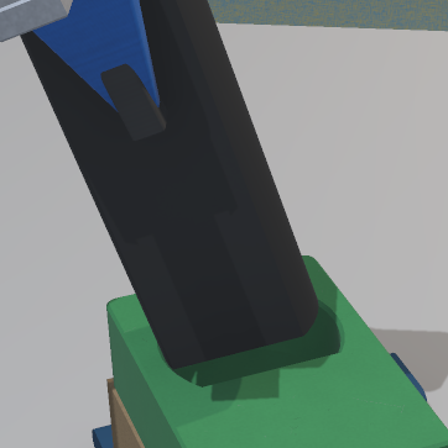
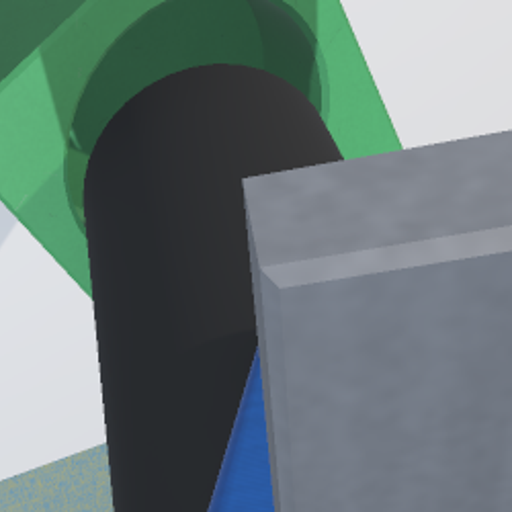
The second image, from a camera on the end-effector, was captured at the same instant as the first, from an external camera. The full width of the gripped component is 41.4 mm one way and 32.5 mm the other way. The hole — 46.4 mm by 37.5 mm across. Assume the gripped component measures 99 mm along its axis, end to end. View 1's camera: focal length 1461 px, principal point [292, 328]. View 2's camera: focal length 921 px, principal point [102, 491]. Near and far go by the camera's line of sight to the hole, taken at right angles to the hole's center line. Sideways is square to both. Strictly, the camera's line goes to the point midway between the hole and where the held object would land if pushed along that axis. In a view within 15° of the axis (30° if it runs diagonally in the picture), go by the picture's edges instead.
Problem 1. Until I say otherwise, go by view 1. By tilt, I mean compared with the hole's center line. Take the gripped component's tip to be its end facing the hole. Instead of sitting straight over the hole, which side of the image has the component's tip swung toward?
Right
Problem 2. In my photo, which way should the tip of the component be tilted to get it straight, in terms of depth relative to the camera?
Away from the camera
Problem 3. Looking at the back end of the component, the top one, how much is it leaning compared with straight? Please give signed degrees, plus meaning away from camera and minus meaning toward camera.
+3.5°
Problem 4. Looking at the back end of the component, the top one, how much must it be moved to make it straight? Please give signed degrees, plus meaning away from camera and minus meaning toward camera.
-3.5°
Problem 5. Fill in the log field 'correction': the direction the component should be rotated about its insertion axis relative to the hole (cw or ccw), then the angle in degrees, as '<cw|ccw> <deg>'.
ccw 22.9
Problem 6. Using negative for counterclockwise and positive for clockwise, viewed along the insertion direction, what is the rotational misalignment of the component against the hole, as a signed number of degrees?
+22.9°
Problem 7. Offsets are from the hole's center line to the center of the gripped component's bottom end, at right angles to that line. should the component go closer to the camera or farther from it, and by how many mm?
farther from the camera, 5 mm
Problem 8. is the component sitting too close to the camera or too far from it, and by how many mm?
too close to the camera, 5 mm
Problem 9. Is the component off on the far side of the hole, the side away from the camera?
No
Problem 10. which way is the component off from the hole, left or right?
left
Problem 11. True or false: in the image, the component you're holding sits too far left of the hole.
True
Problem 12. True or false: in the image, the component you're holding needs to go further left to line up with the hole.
False
